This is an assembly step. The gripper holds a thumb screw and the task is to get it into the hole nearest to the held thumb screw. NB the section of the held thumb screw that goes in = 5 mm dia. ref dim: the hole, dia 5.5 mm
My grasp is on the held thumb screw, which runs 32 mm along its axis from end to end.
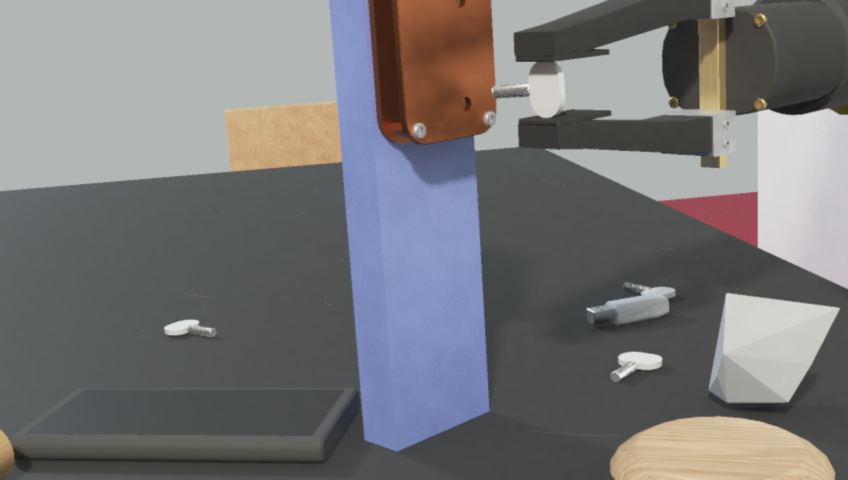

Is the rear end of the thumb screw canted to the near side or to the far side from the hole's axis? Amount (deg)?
near side, 1 degree
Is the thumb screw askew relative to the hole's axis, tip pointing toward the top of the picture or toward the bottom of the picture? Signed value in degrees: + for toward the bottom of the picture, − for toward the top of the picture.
3
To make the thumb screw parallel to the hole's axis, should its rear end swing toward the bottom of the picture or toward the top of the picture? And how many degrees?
down, 3 degrees
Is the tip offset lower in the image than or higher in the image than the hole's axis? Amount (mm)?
higher, 4.7 mm
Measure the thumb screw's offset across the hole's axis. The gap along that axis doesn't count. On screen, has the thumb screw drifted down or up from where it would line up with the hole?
Up
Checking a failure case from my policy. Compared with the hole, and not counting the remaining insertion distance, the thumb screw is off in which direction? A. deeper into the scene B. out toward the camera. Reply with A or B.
A
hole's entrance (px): (466, 104)
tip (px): (495, 91)
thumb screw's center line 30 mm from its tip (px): (558, 88)
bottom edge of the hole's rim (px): (466, 111)
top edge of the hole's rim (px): (466, 96)
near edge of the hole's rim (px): (461, 104)
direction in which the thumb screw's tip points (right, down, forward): [-0.69, -0.05, 0.73]
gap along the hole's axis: 9.9 mm
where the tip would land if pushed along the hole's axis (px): (476, 91)
